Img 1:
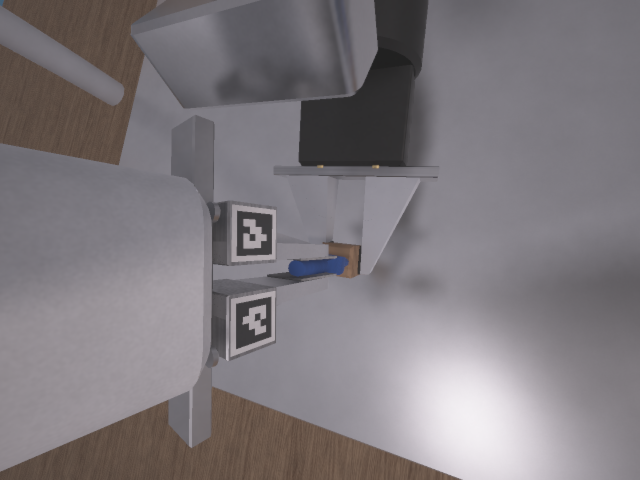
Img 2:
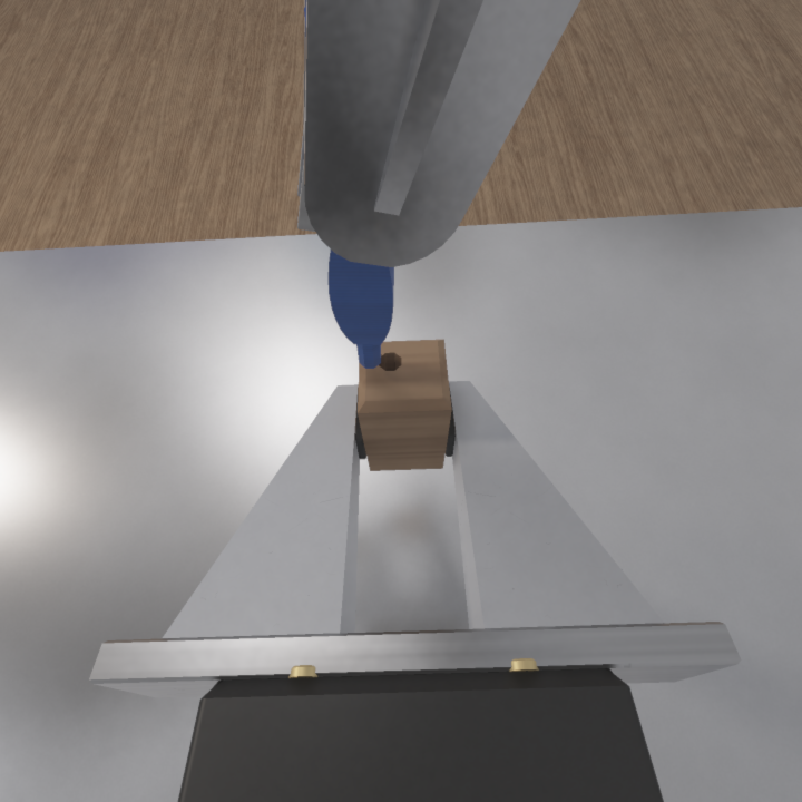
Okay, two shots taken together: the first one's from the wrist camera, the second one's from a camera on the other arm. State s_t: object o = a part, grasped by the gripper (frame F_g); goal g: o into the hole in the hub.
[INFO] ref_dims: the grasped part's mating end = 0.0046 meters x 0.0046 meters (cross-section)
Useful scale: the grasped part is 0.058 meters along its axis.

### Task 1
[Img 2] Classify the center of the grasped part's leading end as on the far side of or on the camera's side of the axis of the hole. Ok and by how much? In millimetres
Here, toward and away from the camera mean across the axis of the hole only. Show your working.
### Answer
Img 2: tip at (370, 360), hole at (390, 361)
Img 1: tip at (345, 262), hole at (339, 264)
Let g be the gap along the axis, d the offset away from img 2's camera, and s the offset to the right in img 2
s ≈ -4.2 mm
In img 2 it looks 0.5 mm out along the axis: 0.6 g + 0.8 d + 0.03 s = 0.5
In img 1 it looks -0.7 mm across the axis (down is positive): 0.97 d - 0.26 s = -0.7
Solving: g = 3.5 mm, d = -1.8 mm
Answer: 1.8 mm to the camera's side

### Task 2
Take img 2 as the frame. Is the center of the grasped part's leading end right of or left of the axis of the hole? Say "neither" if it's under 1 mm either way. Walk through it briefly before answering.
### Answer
Tip at (370, 360), hole at (390, 361)
Gap along the axis ≈ 3.4 mm
Pushed straight in, it lands at (371, 370)
Its miss has a component of 19.4 px left
Scale that way ≈ 4.59 px/mm
Offset = 19.4 / 4.59 = 4.2 mm
Answer: left
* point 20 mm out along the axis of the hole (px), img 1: (327, 267)
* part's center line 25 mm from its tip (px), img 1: (328, 264)
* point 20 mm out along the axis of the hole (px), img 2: (385, 294)
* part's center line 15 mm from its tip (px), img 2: (365, 311)
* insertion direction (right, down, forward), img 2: [0.02, 0.53, 0.85]
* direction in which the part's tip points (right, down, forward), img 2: [-0.01, 0.52, 0.86]
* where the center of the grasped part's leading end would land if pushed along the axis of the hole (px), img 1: (346, 261)
